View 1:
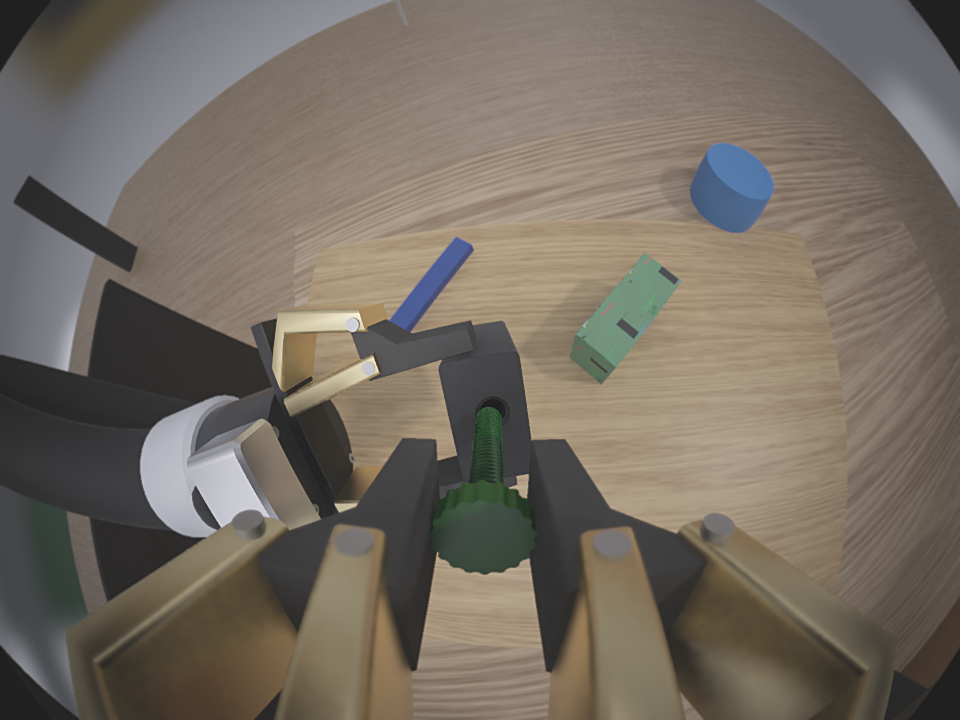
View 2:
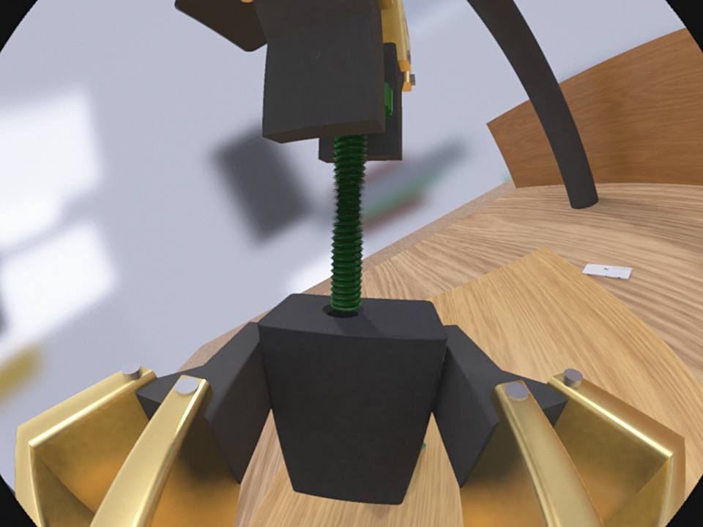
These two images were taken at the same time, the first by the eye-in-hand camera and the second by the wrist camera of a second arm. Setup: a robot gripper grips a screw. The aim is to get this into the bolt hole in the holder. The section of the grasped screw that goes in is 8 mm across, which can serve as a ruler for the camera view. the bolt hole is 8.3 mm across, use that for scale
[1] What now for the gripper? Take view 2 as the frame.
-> Swing the screw's tail end 2 degrees to the far side, pivoting on its tip. Move the screw 0.6 mm left and 1.5 mm to the far side. Then push it straight in.
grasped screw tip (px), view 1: [488, 417]
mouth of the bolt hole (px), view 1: [492, 412]
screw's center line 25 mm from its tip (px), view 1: [487, 459]
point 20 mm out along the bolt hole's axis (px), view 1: [494, 441]
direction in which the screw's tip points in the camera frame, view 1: [0.04, -0.26, 0.97]
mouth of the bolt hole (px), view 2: [343, 309]
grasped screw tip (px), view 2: [345, 305]
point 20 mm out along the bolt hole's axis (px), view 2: [343, 232]
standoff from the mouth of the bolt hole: 1.6 mm
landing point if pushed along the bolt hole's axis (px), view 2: [345, 311]
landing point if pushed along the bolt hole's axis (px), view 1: [488, 415]
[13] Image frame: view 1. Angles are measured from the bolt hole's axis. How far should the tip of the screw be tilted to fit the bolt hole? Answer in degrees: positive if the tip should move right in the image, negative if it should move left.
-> -2°
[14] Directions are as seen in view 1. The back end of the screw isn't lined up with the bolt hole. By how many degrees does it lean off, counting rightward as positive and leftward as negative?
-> -2°
